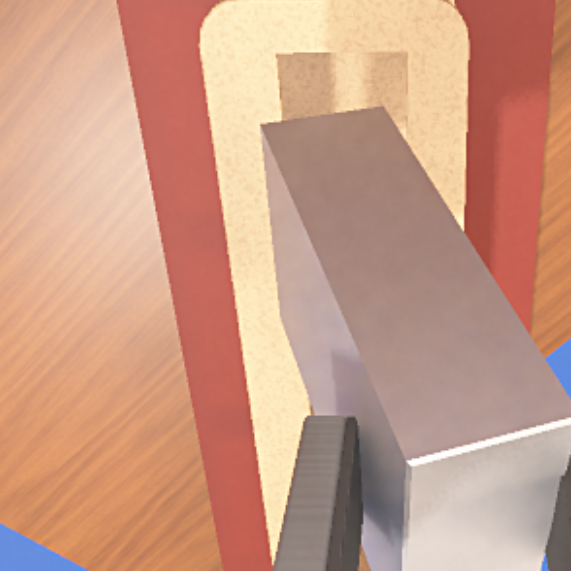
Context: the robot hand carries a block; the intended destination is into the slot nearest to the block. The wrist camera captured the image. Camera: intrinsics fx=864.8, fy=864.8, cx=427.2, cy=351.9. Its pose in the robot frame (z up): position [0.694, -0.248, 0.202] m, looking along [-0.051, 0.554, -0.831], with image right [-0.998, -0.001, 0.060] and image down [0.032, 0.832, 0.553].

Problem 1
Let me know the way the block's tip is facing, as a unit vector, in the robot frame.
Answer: [0.29, -0.20, -0.94]
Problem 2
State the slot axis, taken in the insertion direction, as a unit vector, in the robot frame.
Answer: [0.00, 0.00, -1.00]
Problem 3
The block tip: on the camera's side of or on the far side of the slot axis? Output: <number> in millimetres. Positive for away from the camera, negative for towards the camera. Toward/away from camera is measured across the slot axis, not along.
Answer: 0
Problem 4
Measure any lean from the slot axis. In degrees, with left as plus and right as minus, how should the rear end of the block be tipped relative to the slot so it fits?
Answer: +18°
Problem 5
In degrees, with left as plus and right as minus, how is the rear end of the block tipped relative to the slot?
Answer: -18°
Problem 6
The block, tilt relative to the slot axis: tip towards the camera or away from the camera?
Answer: Towards
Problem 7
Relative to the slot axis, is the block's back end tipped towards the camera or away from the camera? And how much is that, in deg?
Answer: Away, 10°
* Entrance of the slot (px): (347, 168)
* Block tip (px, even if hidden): (327, 218)
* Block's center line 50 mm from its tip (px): (423, 424)
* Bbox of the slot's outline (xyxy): [275, 51, 409, 270]
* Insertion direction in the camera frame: [-0.06, -0.55, 0.83]
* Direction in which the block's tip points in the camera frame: [-0.35, -0.68, 0.65]
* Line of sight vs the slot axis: 22°
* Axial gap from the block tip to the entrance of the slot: 24 mm
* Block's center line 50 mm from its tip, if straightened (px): (313, 383)
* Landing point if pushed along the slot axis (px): (331, 168)
